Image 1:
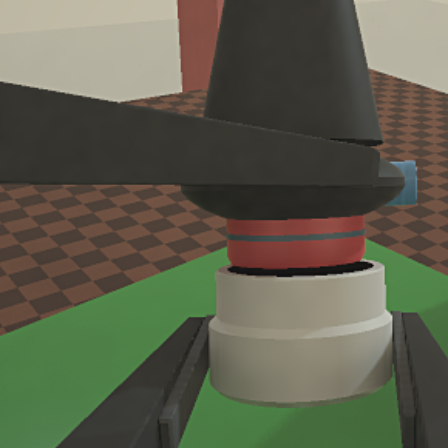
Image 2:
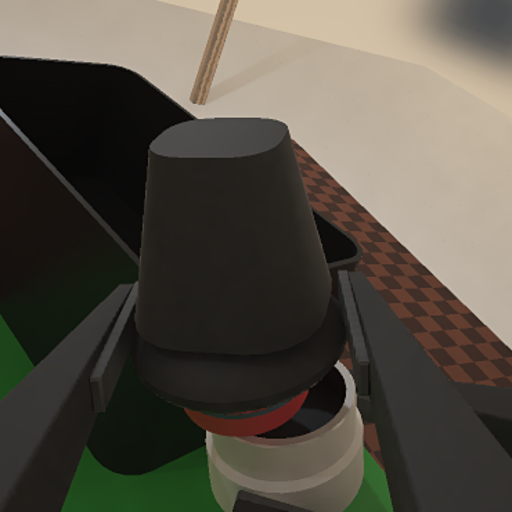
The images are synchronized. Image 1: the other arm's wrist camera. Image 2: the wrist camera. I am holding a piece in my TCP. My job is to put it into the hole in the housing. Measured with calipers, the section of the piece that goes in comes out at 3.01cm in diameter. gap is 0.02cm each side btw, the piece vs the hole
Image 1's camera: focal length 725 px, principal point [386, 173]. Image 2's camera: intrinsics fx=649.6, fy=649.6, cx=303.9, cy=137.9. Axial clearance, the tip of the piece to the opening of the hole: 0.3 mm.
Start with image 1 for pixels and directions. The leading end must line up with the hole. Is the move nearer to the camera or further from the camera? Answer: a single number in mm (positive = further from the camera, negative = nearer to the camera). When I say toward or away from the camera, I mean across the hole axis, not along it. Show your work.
Image 1: leading end at [297, 260], hole at [301, 266]
Image 2: leading end at [246, 391], hole at [282, 390]
Let g be the gap along the axis, d the offset away from image 1's camera, and s the offset to the right in image 1
s ≈ -0.9 mm
In image 1 it looks 1.4 mm out along the axis: 0.99 g + 0.12 d = 1.4
In image 2 it looks -8.4 mm across the axis (right is positive): -0.99 d + 0.16 s = -8.4
Solving: g = 0.4 mm, d = 8.3 mm
So: -8.3

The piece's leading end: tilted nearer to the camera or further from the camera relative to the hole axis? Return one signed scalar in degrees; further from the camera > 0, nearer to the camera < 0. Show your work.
Leading end at [297, 260]
50 mm back along its center line: [292, 34]
If it were straight, that would be at [294, 34]
The difference has a component of 0.4 px further from the camera
At about 0.88 px/mm, that's 0.4 / 0.88 = 0.5 mm
Its rear end leans asin(0.5 / 50) = 1° that way, so its leading end points nearer to the camera
So: -1

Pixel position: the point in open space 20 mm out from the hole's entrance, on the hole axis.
[300, 171]

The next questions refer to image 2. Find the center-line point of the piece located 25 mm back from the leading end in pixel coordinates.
[236, 299]

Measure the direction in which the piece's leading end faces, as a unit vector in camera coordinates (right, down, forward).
[0.05, 0.94, 0.32]

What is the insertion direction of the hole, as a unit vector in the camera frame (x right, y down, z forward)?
[0.04, 0.95, 0.32]

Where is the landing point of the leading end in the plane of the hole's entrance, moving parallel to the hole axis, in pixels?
[246, 392]

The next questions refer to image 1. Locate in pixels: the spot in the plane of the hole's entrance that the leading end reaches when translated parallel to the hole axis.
[297, 262]
